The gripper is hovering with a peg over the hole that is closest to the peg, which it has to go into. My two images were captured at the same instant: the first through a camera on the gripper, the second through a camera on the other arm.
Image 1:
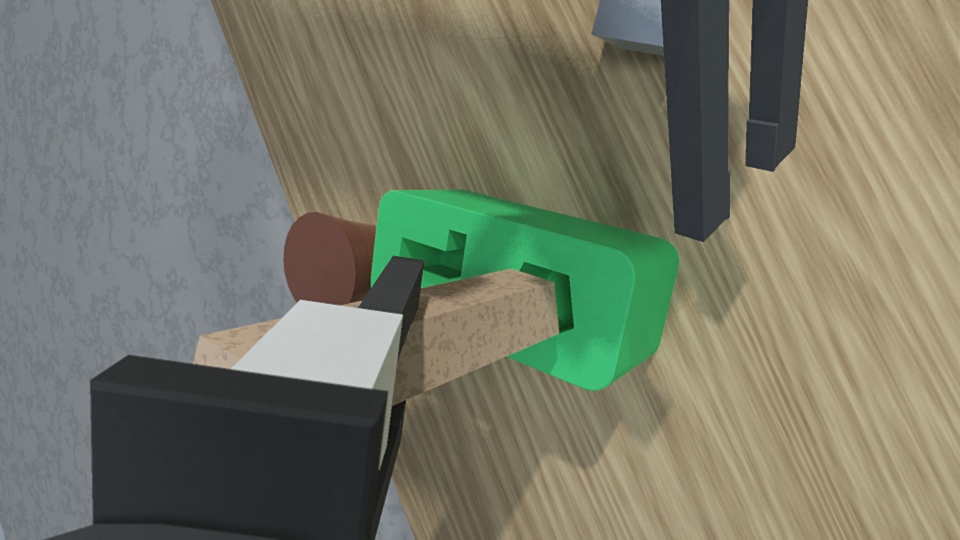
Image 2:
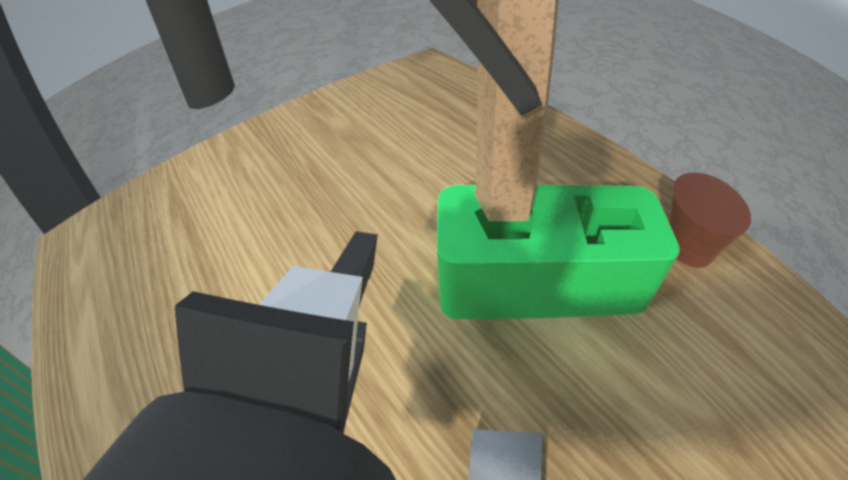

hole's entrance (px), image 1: [539, 302]
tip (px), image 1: [526, 308]
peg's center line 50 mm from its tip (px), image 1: [446, 334]
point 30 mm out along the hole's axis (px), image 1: [499, 315]
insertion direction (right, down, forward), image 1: [0.57, -0.12, 0.81]
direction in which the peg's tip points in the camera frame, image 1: [0.57, -0.12, 0.81]
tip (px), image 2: [506, 202]
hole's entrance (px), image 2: [506, 219]
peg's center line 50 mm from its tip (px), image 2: [513, 119]
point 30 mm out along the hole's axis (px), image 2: [510, 175]
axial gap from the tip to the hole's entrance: 12.5 mm
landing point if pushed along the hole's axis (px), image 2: [504, 219]
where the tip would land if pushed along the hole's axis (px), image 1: [541, 303]

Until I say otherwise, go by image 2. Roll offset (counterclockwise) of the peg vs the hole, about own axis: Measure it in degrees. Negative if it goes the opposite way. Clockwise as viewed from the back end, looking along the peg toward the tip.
0

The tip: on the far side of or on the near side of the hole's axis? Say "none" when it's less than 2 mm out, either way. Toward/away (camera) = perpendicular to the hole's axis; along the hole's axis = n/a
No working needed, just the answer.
none
